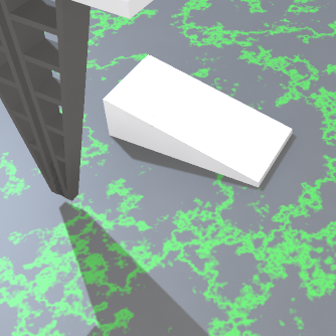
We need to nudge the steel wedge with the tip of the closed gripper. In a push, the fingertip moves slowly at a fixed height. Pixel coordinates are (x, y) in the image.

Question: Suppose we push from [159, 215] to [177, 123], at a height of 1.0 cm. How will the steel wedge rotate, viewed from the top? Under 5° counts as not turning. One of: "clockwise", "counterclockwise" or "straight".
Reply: straight
